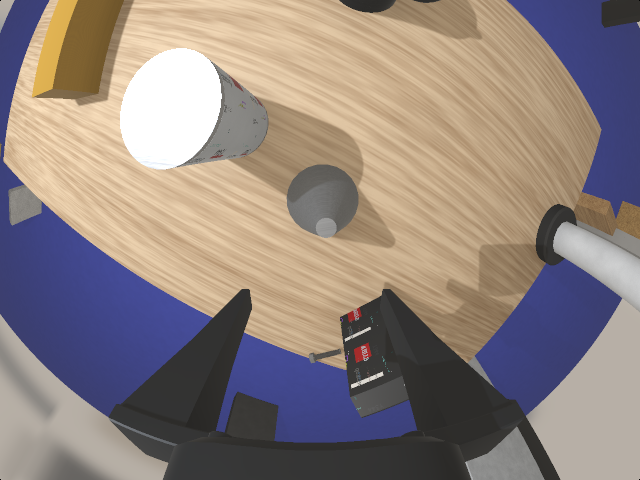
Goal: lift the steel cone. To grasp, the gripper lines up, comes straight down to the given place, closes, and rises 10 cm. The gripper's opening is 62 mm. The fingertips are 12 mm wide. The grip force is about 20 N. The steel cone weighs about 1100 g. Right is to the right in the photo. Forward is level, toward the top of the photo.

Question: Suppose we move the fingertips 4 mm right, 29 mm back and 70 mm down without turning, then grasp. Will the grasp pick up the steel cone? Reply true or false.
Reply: false

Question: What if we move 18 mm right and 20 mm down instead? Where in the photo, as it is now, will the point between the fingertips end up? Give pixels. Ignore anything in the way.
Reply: (348, 278)

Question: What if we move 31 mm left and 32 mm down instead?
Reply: (264, 268)

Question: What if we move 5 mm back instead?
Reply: (316, 308)

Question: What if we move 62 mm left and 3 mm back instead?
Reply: (195, 300)
